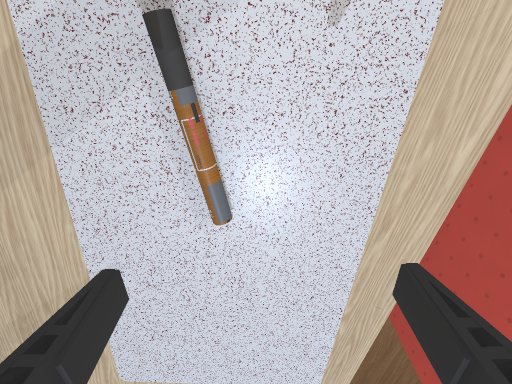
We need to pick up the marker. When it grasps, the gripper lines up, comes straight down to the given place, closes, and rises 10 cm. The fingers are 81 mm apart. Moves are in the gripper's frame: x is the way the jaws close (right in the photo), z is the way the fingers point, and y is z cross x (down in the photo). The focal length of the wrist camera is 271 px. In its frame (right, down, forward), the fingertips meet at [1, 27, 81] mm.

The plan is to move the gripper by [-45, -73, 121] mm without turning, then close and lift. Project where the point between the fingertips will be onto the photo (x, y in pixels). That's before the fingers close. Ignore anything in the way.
[175, 27]

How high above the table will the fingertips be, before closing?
7 mm

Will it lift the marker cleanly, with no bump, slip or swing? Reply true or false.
true

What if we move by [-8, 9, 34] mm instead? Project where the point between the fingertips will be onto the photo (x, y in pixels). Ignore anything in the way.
[240, 236]

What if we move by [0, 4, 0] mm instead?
[260, 290]

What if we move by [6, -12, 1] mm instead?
[280, 246]

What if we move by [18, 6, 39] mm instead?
[299, 223]
